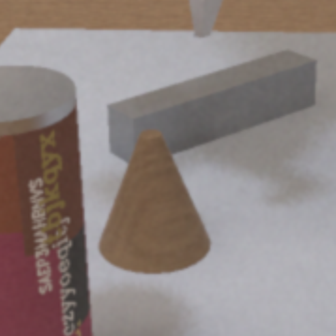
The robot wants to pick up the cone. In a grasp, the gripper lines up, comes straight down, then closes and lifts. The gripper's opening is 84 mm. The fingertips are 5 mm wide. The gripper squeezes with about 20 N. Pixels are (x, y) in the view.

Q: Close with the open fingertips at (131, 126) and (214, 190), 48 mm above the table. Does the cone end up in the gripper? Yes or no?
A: No
